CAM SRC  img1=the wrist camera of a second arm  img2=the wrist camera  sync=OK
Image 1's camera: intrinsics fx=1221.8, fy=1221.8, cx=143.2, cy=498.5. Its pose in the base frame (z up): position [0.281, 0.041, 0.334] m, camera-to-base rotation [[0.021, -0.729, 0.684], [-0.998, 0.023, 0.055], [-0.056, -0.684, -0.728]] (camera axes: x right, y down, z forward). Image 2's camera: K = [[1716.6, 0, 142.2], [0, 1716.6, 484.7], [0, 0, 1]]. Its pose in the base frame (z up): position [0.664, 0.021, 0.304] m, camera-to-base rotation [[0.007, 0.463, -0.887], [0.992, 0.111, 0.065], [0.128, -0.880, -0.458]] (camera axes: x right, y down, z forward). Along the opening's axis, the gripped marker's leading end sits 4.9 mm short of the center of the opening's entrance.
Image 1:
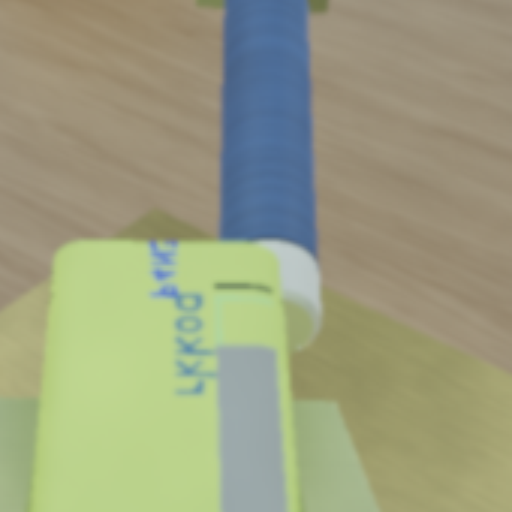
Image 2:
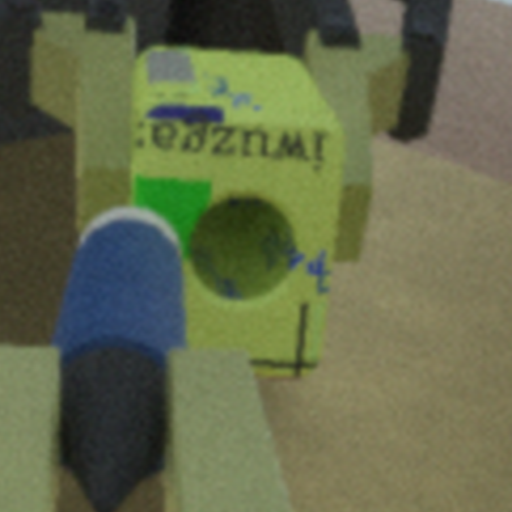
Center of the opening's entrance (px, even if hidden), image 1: x=154, y=345
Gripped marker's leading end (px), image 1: x=268, y=328
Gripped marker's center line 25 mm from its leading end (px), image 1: x=267, y=211
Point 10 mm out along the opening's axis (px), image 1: x=155, y=299
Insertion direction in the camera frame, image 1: [-0.02, 0.78, -0.62]
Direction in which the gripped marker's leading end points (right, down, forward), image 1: [-0.05, 0.83, -0.55]
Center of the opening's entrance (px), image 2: x=242, y=250
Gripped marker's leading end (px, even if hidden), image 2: x=128, y=259
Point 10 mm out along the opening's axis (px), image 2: x=247, y=269
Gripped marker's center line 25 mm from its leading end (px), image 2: x=125, y=293
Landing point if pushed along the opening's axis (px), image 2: x=128, y=250
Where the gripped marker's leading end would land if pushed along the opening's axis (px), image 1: x=270, y=351

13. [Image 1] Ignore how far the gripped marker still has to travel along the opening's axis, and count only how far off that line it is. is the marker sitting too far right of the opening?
yes

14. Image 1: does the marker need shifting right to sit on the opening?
no

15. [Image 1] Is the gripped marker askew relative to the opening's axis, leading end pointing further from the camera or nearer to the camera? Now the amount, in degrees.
5 degrees further

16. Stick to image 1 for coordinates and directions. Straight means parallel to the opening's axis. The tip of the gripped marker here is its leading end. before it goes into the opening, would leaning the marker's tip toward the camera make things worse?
no

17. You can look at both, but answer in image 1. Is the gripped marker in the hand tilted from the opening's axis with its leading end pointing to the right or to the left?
Left

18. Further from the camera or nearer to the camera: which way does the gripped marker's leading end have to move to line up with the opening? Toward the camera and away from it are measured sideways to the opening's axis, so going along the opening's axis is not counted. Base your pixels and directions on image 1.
Nearer

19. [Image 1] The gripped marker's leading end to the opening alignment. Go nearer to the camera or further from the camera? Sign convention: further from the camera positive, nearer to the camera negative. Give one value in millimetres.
-2.1
